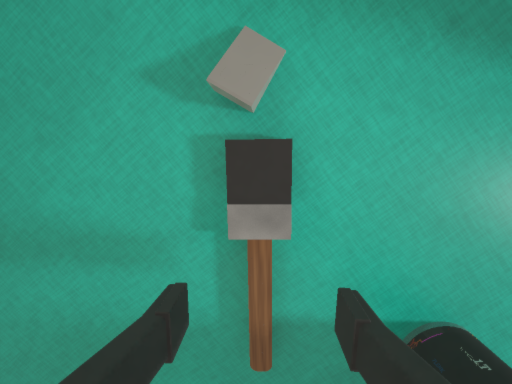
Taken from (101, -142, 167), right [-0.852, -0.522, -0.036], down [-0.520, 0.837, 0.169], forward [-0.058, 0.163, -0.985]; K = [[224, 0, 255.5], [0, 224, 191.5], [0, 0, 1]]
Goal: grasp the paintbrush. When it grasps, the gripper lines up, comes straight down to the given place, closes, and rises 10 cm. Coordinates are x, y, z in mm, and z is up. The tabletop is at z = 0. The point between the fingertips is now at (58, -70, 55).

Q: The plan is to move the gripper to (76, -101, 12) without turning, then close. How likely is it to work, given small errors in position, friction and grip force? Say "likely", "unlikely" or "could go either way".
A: could go either way

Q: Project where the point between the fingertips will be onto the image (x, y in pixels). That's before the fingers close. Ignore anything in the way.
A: (263, 221)

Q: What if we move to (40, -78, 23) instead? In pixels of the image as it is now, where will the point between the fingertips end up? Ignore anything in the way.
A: (289, 279)

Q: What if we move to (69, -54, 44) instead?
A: (232, 304)

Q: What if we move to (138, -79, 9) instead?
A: (175, 200)

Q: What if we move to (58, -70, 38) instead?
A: (261, 289)

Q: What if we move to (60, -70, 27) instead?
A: (258, 277)

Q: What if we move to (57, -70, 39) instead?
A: (263, 290)

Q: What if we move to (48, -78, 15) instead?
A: (278, 267)
